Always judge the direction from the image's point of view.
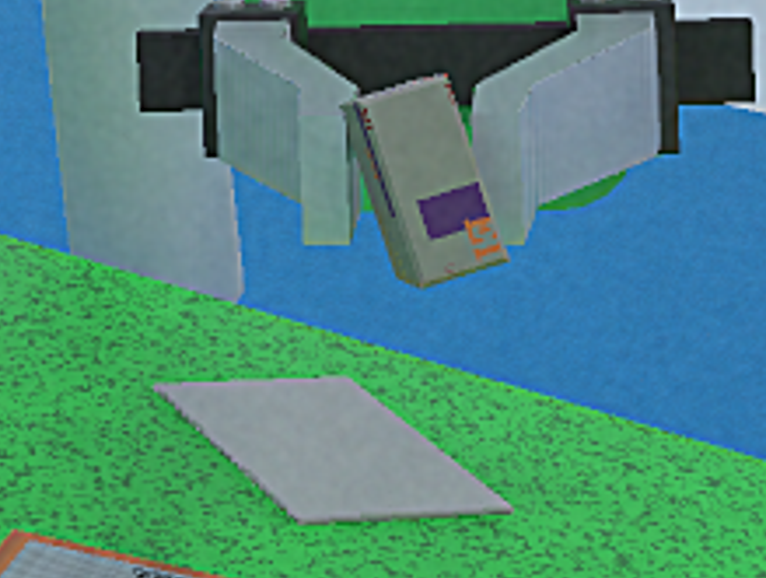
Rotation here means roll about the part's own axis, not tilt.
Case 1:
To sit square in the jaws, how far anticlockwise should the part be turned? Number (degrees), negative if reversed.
-17
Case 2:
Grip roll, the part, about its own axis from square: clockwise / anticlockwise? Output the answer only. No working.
Anticlockwise
